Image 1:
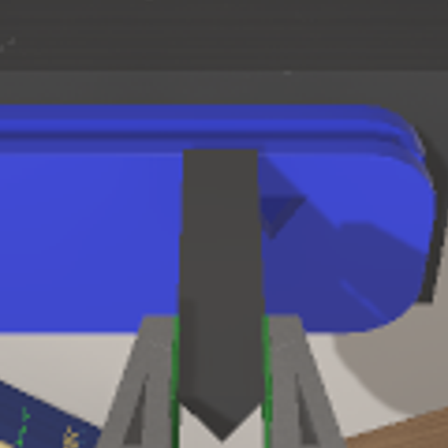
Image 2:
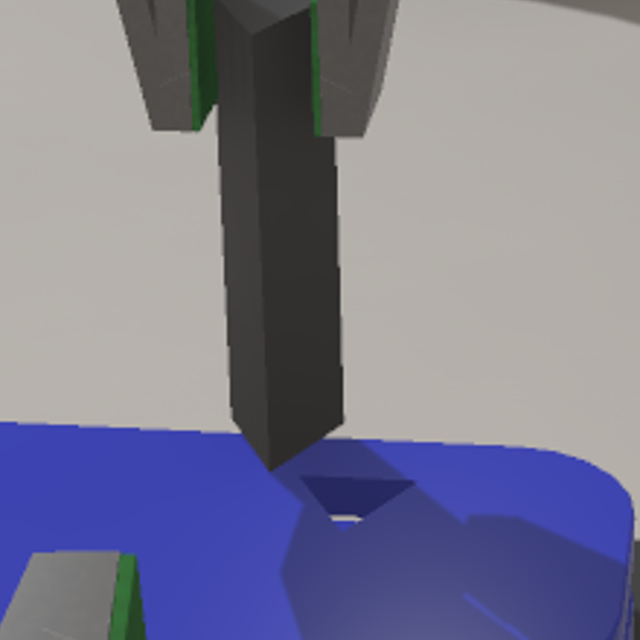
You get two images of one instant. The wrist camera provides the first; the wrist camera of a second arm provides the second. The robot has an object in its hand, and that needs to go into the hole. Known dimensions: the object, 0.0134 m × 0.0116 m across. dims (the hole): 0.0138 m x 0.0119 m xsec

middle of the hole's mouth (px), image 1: [272, 210]
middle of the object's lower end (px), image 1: [219, 165]
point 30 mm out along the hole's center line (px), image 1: [279, 329]
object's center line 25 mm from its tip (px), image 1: [220, 265]
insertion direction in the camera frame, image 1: [0.00, -0.63, 0.78]
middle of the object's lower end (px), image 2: [281, 437]
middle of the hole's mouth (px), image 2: [353, 495]
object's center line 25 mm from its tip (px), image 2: [274, 244]
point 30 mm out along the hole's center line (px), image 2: [346, 250]
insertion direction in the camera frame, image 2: [0.00, 0.93, 0.38]
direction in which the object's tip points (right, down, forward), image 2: [0.00, 0.91, 0.41]
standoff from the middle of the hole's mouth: 0.5 mm
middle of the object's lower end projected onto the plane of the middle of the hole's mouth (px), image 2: [281, 441]
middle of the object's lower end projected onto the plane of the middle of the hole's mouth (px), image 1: [219, 163]
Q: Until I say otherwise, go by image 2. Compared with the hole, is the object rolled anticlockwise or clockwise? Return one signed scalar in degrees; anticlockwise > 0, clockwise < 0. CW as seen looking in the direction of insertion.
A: 0
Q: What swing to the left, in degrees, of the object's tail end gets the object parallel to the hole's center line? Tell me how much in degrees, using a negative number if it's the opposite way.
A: 0
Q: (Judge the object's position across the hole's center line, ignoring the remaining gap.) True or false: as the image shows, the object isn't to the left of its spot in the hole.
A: False
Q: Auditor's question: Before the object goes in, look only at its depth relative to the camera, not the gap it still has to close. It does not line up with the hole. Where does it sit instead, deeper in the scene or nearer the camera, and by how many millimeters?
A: Deeper in the scene, 13.2 mm
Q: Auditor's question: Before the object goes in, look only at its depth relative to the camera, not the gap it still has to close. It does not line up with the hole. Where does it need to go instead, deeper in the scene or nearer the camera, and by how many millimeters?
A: Nearer the camera, 13.2 mm
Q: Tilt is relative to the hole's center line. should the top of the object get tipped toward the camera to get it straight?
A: no
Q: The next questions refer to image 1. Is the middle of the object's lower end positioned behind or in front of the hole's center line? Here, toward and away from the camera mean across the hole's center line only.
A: in front
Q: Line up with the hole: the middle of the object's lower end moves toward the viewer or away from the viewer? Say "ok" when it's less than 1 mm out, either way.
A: away
